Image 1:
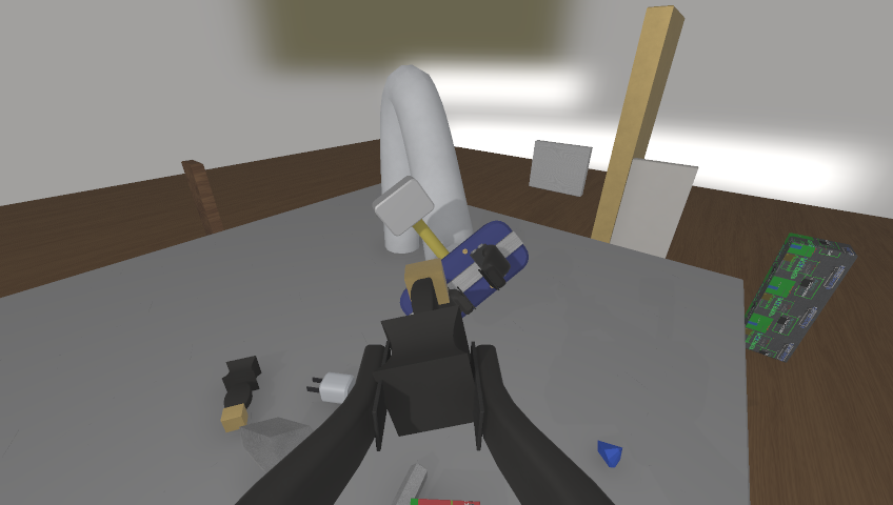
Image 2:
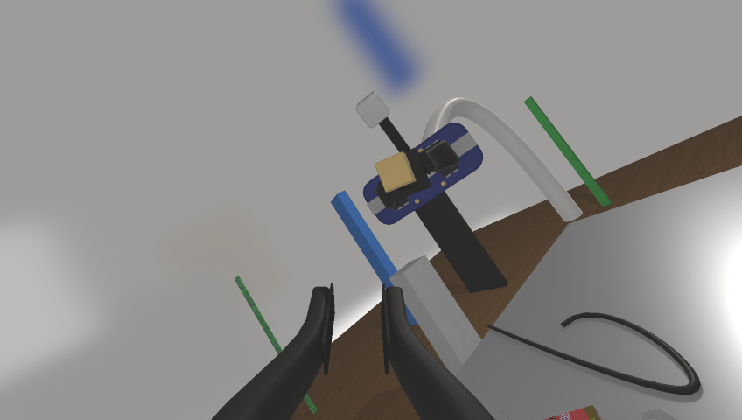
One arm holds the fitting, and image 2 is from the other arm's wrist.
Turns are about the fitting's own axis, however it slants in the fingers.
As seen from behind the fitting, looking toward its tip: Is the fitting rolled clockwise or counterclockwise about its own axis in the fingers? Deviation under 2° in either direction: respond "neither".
Counterclockwise
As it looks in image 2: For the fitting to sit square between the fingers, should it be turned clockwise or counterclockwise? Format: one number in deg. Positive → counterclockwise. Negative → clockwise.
12.5
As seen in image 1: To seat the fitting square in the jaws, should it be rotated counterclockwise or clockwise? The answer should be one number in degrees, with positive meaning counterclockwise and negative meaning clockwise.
-12.5
